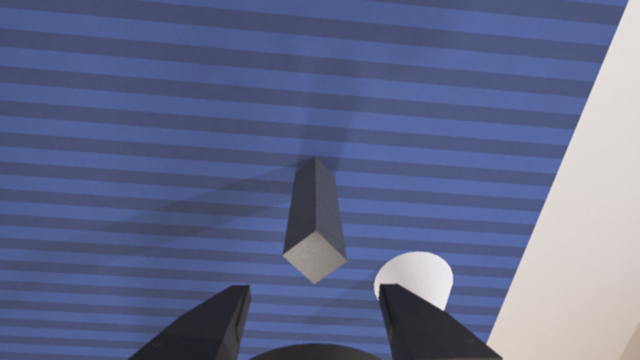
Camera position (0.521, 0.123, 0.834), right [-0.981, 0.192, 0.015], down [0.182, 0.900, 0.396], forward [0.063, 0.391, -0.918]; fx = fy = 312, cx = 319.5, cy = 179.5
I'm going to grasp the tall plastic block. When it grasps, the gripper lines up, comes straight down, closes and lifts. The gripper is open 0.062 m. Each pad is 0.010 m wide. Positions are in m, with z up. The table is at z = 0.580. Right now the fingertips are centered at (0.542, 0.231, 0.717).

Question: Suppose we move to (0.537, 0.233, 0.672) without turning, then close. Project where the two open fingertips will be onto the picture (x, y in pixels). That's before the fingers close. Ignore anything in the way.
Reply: (275, 241) and (375, 240)

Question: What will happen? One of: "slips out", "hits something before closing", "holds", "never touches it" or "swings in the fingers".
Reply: holds
